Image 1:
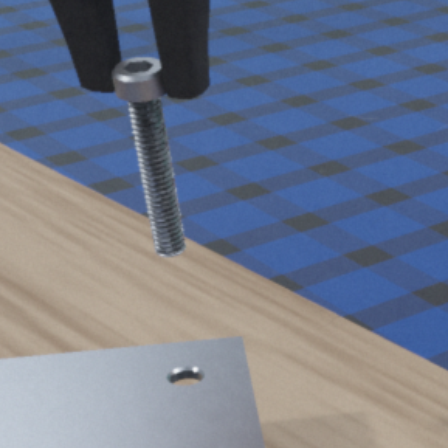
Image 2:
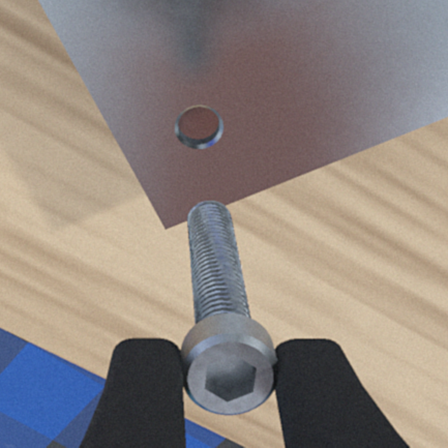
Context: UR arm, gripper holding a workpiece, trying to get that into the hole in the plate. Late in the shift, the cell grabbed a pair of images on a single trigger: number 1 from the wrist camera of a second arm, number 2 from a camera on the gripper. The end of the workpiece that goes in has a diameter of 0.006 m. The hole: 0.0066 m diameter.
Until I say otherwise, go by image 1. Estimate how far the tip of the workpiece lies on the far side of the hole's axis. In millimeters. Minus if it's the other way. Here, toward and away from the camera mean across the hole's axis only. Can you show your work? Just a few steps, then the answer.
Image 1: tip at (170, 249), hole at (185, 376)
Image 2: tip at (209, 220), hole at (198, 127)
Let g be the gap along the axis, d the offset away from image 1's camera, and s the offset to the right in image 1
s ≈ -0.2 mm
In image 1 it looks 23.9 mm out along the axis: 0.87 g + 0.49 d = 23.9
In image 2 it looks 12.1 mm out along the axis: 0.44 g + 0.85 d + 0.29 s = 12.1
Solving: g = 27.4 mm, d = 0.1 mm
Answer: 0.1
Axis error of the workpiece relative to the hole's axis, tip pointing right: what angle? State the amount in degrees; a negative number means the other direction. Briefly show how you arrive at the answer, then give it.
Tip at (170, 249)
30 mm back along its center line: (144, 100)
If it were straight, that would be at (152, 92)
The difference has a component of 9.3 px left
At about 5.79 px/mm, that's 9.3 / 5.79 = 1.6 mm
Its tail end leans asin(1.6 / 30) = 3° that way, so its tip points right
Answer: 3
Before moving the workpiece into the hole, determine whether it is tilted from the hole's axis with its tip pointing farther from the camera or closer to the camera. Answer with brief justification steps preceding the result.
If it were straight, the workpiece would be seen about 66° from end-on
It's seen about 60° from end-on
Its tail end leans 66 - 60 = 6° closer to the camera, so its tip points farther from the camera
Answer: farther
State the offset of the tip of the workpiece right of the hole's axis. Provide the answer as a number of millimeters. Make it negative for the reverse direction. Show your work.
Tip at (170, 249), hole at (185, 376)
Gap along the axis ≈ 27.3 mm
Pushed straight in, it lands at (184, 375)
Its miss has a component of 0.8 px left
Scale that way ≈ 5.06 px/mm
Offset = 0.8 / 5.06 = 0.2 mm
Answer: -0.2
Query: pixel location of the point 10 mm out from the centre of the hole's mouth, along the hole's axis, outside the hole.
(180, 331)
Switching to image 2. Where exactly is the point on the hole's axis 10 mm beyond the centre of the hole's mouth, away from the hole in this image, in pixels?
(201, 157)
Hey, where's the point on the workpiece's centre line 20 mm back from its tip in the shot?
(219, 295)
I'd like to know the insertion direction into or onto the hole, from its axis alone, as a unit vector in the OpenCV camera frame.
[0.01, -0.51, 0.86]
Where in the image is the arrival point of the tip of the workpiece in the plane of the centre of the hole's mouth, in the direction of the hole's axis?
(200, 128)
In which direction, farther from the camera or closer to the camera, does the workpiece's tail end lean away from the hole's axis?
closer
